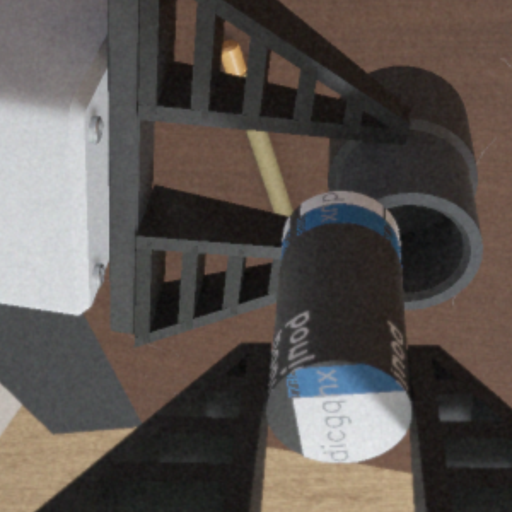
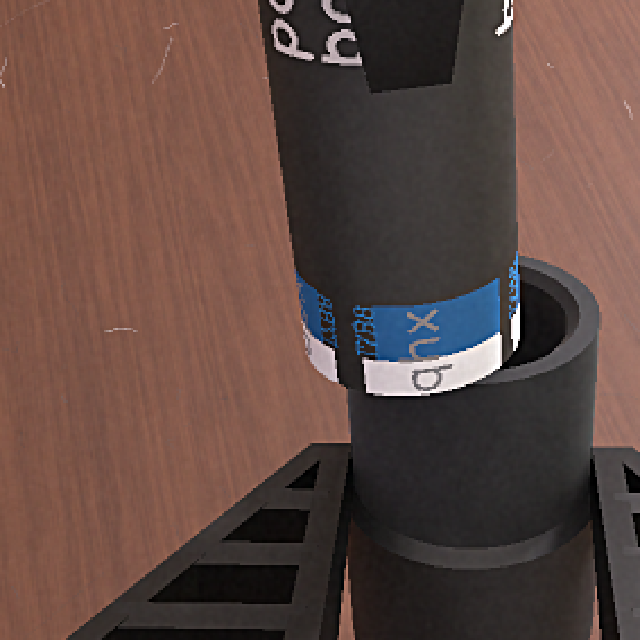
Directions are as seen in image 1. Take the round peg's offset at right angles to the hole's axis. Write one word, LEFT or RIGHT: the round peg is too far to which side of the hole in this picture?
LEFT

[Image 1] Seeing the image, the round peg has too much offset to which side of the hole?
The left

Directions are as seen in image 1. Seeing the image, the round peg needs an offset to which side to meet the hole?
The right

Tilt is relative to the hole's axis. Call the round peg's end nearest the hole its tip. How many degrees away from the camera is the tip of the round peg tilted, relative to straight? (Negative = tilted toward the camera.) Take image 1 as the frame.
2.1°

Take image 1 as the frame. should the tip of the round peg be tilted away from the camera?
no

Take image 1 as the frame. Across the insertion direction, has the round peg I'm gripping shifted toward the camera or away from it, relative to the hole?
It has shifted toward the camera.

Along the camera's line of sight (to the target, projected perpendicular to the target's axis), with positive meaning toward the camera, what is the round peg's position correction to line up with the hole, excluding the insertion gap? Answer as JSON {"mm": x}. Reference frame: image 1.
{"mm": -8.3}
